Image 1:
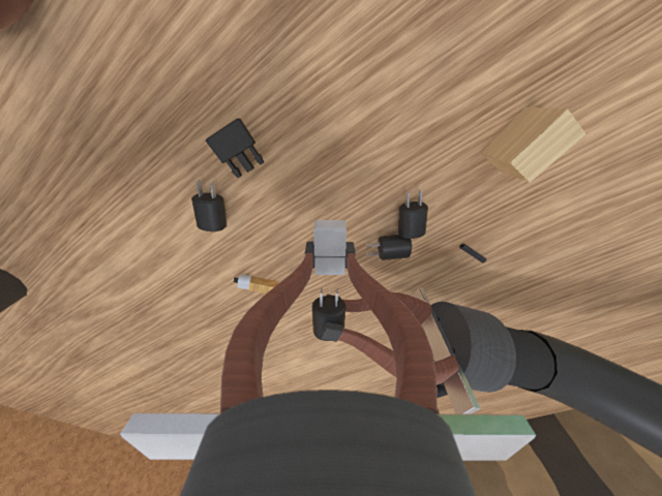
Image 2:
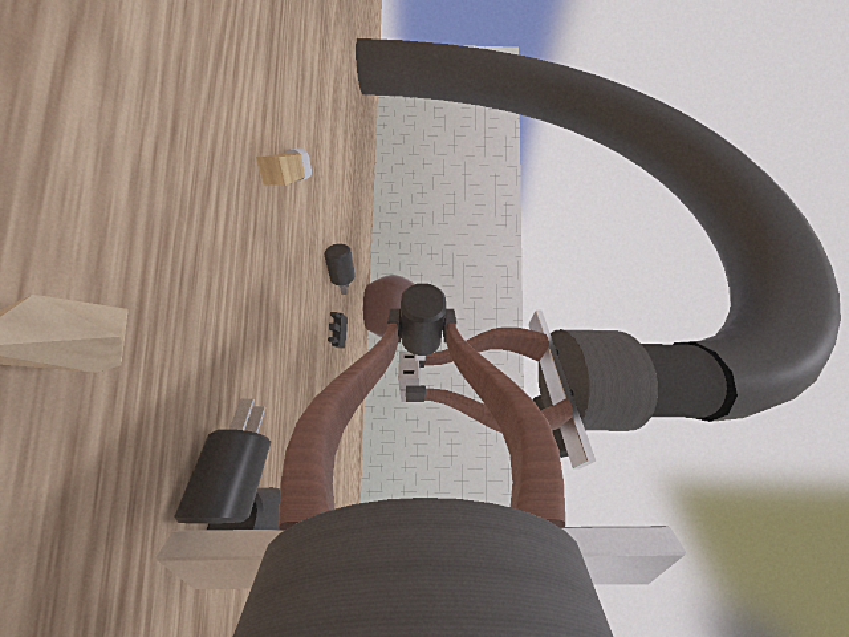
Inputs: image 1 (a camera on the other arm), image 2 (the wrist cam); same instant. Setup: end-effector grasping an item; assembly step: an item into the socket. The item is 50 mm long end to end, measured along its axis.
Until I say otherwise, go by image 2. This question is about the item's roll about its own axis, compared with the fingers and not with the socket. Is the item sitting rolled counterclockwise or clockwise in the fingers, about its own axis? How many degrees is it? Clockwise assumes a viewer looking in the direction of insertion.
0°
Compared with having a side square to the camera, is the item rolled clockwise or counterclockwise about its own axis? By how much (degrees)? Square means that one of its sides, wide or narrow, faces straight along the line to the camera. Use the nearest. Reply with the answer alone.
3° counterclockwise
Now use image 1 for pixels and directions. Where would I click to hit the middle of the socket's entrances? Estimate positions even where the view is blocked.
[329, 269]
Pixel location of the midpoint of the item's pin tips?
[328, 290]
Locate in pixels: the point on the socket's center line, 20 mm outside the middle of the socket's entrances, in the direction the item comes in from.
[329, 287]
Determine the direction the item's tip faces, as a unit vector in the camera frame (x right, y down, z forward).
[0.01, -0.85, -0.53]
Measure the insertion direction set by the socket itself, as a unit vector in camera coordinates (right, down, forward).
[0.01, -0.83, -0.56]
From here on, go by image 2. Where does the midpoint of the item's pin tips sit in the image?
[420, 351]
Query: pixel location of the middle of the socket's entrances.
[409, 364]
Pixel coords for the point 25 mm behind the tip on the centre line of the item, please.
[421, 328]
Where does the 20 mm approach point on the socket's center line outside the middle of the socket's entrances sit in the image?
[407, 348]
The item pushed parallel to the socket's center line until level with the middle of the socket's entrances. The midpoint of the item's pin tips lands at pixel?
[420, 363]
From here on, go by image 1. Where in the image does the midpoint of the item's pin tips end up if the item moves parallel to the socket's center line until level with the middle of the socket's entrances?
[328, 275]
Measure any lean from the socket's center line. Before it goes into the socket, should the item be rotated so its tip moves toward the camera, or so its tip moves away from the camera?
It should be rotated so its tip moves toward the camera.
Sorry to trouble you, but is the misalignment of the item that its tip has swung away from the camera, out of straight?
Yes
